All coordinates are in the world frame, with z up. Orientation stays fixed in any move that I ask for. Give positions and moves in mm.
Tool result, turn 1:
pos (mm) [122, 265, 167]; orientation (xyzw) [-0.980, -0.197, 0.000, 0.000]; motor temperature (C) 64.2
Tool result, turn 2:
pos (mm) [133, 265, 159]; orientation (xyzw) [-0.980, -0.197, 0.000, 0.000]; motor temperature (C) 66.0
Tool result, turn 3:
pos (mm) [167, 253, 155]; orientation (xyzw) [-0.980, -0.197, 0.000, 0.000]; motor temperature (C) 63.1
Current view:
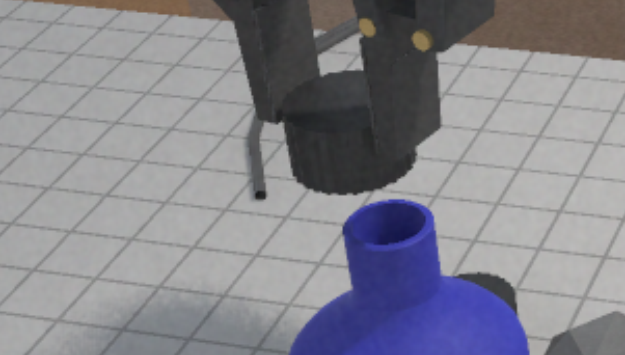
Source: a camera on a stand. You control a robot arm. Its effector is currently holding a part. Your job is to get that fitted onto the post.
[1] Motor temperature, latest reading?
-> 63.1 C
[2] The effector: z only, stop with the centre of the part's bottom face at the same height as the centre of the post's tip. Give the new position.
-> [167, 253, 131]
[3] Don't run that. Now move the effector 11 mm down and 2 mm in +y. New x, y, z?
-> [167, 255, 144]
